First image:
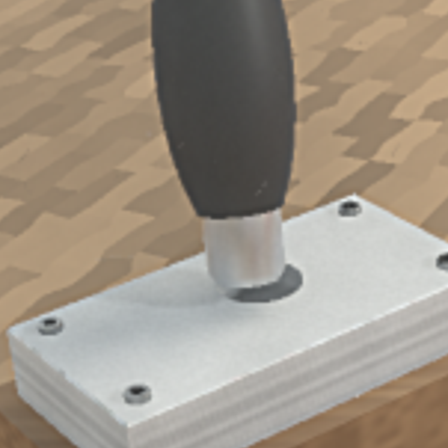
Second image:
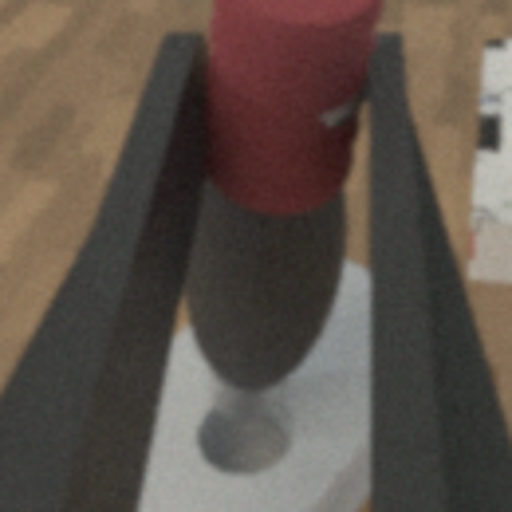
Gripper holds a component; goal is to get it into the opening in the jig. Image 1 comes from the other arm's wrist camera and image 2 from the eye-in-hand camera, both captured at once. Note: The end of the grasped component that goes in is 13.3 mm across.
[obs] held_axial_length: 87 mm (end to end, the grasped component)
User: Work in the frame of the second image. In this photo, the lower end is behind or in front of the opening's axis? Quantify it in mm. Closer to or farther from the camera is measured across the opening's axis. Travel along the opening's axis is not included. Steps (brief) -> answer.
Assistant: The second image: lower end at (246, 388), opening at (246, 432)
The first image: lower end at (248, 279), opening at (259, 281)
Let g be the gap along the axis, d the offset away from the second image's camera, and s the offset to the right in the second image
s ≈ 0.5 mm
In the second image it looks 6.3 mm out along the axis: 0.66 g + 0.75 d = 6.3
In the first image it looks 0.4 mm out along the axis: 0.88 g - 0.47 d + 0.12 s = 0.4
Solving: g = 3.3 mm, d = 5.5 mm
Final answer: behind, 5.5 mm

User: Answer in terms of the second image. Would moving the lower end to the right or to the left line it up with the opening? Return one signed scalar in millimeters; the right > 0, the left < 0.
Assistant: -0.5

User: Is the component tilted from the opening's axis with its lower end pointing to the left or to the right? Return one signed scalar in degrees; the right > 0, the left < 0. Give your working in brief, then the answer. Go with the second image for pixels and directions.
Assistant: Lower end at (246, 388)
50 mm back along its center line: (273, 183)
If it were straight, that would be at (230, 121)
The difference has a component of 37.3 px to the right
At about 7.37 px/mm, that's 37.3 / 7.37 = 5.1 mm
Its rear end leans asin(5.1 / 50) = 6° that way, so its lower end points to the left
Final answer: -6

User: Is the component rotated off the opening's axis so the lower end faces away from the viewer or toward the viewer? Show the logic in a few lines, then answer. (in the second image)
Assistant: Lower end at (246, 388)
50 mm back along its center line: (273, 183)
If it were straight, that would be at (230, 121)
The difference has a component of 54.3 px toward the viewer
At about 4.37 px/mm, that's 54.3 / 4.37 = 12.4 mm
Its rear end leans asin(12.4 / 50) = 14° that way, so its lower end points away from the viewer
Final answer: away

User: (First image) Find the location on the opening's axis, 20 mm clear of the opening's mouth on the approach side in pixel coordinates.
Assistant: (251, 175)

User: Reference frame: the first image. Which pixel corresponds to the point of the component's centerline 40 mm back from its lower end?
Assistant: (220, 39)

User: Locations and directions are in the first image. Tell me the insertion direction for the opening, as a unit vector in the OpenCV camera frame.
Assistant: [0.07, 0.84, 0.54]

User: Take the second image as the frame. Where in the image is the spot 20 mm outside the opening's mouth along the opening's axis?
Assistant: (240, 333)

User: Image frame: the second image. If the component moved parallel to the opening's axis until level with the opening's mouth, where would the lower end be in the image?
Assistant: (247, 403)

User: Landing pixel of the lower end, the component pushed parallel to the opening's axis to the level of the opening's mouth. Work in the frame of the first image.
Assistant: (249, 296)
